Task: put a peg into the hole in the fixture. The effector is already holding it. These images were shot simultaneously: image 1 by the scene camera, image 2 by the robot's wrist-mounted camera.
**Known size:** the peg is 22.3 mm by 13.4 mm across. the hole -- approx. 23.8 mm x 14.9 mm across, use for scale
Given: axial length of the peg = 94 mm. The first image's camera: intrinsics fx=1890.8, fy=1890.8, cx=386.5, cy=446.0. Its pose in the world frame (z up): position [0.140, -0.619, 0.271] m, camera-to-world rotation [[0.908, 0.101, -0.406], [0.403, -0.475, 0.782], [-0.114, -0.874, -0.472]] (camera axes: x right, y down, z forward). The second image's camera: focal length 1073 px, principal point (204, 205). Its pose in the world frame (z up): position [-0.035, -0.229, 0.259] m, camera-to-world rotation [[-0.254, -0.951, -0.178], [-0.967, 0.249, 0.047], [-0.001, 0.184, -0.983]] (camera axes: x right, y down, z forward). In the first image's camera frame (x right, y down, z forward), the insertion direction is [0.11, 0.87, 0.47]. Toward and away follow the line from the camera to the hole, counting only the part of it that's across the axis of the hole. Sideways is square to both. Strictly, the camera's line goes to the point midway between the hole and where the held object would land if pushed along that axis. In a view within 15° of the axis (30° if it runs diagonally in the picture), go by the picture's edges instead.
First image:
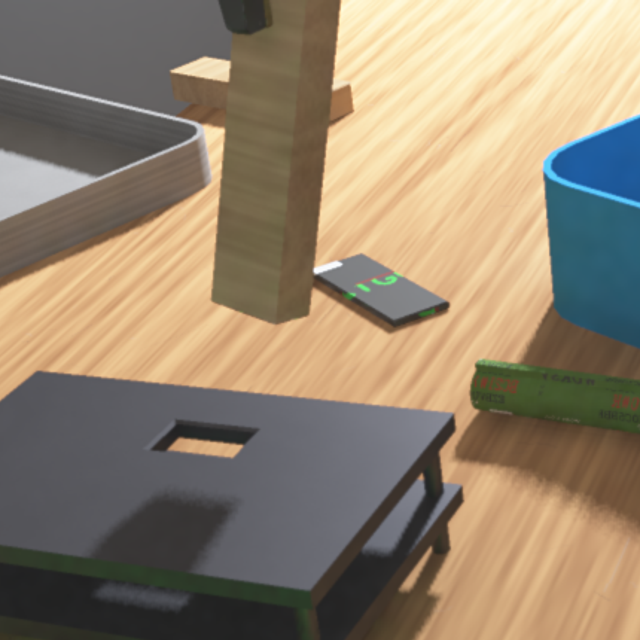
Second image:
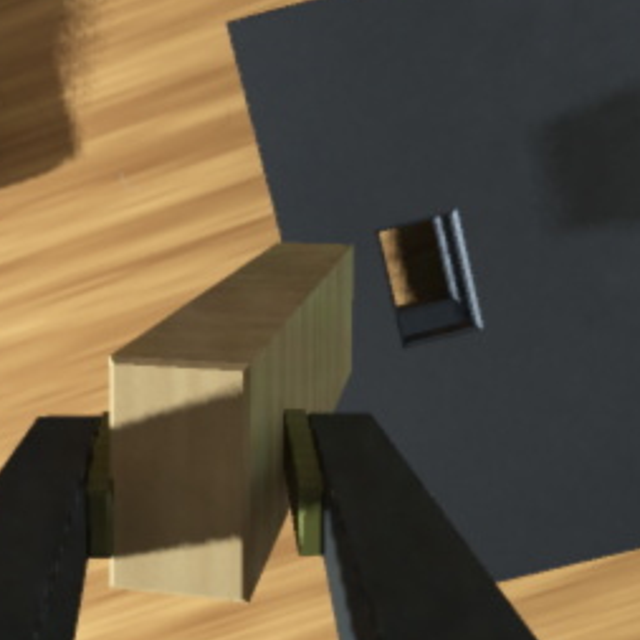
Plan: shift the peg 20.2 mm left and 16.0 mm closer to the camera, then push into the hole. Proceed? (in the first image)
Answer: Not yet. Tilt the peg's tail end 13.8° left and 5.1° closer to the camera, pivoting on its tip. Roll it 14.2° counterclockwise, as seen from its tail end. Then make that move, and slide it straight in.
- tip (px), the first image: (259, 309)
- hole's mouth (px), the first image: (201, 438)
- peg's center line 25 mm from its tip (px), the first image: (268, 215)
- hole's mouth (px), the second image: (429, 280)
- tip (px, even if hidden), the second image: (314, 305)
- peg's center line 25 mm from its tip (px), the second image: (292, 333)
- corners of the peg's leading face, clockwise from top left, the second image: (280, 245), (349, 247), (348, 366), (279, 362)
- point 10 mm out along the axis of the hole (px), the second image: (440, 293)
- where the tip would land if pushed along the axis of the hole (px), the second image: (301, 270)
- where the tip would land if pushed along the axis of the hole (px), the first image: (274, 398)
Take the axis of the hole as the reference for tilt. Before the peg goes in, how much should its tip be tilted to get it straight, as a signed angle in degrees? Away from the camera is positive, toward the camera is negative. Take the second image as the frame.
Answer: -12.0°
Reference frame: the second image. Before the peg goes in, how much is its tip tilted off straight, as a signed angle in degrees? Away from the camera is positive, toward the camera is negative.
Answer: +12.0°
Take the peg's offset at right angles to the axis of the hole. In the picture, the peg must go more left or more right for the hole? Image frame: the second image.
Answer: More right
